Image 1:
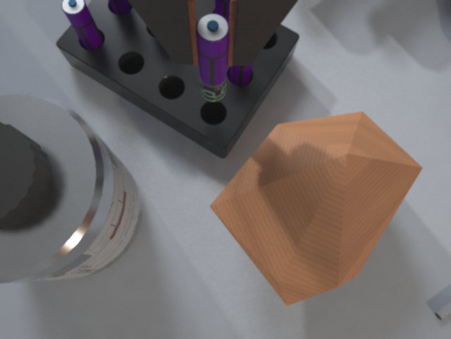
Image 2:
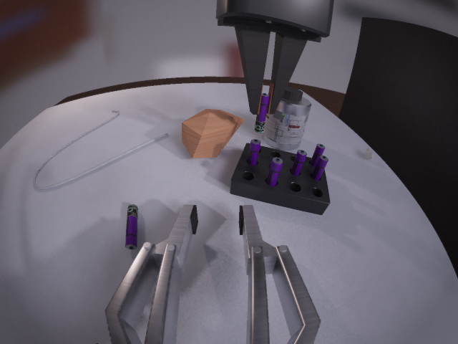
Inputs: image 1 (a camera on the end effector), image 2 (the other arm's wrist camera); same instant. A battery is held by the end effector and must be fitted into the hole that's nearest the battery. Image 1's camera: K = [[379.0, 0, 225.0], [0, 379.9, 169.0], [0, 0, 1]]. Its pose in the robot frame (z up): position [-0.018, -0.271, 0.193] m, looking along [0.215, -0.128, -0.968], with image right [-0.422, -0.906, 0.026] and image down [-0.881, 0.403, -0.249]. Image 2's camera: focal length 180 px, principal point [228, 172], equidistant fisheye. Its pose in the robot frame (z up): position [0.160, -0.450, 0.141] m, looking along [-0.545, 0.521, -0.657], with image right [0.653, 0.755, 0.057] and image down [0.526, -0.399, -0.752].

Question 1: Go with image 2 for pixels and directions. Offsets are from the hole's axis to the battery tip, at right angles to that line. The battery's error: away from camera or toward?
Away from the camera.

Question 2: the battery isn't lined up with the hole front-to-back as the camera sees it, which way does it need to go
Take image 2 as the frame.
forward, toward the camera
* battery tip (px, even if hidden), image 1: [213, 90]
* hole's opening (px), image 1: [213, 112]
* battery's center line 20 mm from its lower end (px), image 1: [213, 66]
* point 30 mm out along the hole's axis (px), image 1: [213, 83]
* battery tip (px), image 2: [258, 131]
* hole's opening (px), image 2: [256, 150]
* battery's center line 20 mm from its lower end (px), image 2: [261, 115]
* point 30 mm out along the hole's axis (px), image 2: [259, 128]
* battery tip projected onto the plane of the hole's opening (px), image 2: [255, 149]
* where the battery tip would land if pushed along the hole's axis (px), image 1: [213, 114]
